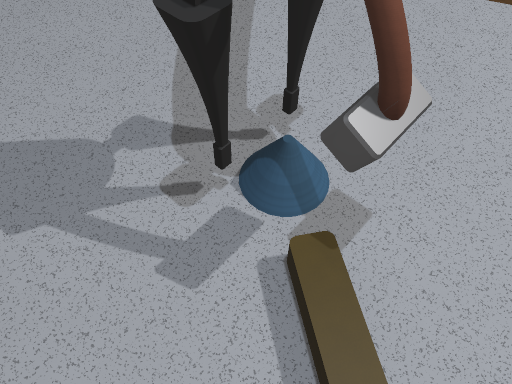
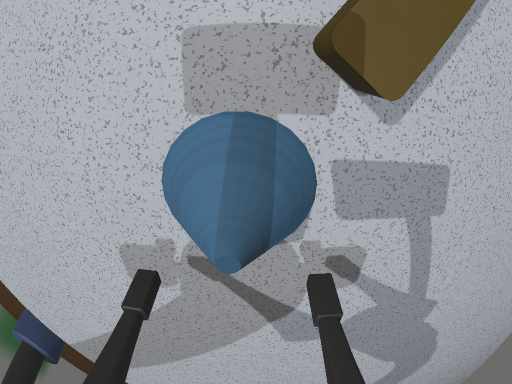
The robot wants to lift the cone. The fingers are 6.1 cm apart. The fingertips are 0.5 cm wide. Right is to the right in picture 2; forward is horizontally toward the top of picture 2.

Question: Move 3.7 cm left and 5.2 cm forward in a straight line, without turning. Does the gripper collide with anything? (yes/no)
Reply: yes
